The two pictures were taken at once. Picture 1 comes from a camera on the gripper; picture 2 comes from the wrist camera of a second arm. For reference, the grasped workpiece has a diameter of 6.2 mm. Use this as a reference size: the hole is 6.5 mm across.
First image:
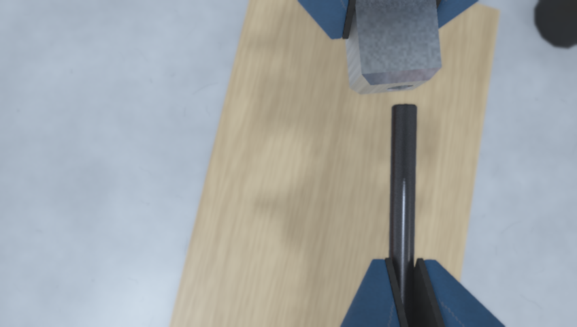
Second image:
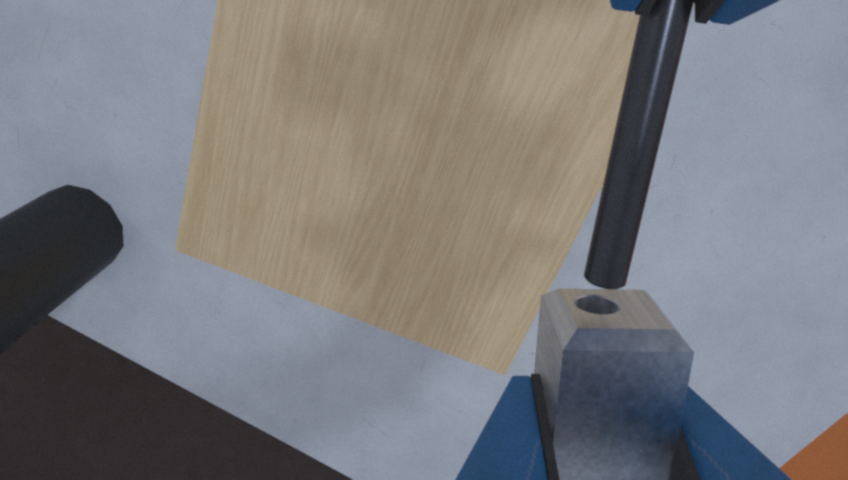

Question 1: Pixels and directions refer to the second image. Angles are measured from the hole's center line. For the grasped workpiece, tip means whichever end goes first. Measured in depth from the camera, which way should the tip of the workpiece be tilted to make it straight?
Away from the camera
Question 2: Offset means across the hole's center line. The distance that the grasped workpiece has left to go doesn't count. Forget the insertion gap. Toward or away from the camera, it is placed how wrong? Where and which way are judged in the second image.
Too much toward the camera
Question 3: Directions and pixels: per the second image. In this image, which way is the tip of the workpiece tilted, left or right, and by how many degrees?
Left, 5 degrees
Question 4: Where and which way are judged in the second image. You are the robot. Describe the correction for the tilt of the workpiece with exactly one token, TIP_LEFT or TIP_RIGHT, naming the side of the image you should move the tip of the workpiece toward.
TIP_RIGHT
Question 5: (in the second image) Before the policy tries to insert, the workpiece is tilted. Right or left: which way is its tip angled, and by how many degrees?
Left, 5 degrees
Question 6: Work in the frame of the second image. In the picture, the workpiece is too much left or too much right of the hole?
Too much right
